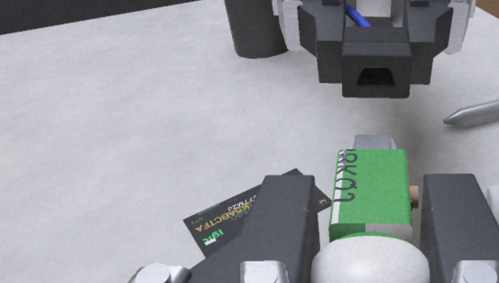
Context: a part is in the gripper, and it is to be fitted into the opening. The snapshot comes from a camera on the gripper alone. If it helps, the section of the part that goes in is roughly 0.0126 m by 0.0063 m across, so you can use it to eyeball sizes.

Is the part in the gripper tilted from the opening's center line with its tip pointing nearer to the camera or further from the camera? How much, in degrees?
1.6° further

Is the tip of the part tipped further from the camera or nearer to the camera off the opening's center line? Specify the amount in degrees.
1.6° further

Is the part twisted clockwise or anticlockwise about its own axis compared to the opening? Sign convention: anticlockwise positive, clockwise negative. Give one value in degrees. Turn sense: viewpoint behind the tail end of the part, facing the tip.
+2.2

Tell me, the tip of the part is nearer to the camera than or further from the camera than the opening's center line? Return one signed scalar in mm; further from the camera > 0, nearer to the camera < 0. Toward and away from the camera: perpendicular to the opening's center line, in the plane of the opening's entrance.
-9.5

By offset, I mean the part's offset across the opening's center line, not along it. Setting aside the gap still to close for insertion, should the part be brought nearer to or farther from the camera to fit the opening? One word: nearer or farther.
farther

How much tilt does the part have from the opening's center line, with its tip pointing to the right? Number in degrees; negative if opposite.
+1.4

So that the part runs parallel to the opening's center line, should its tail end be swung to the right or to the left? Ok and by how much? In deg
1.4° right
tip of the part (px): (372, 145)
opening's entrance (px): (376, 77)
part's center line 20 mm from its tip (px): (371, 201)
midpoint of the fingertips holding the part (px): (369, 213)
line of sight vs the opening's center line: 28.7°
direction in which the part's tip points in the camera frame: [0.04, -0.50, 0.86]
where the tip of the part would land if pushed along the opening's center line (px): (370, 51)
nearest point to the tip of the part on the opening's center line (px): (380, 176)
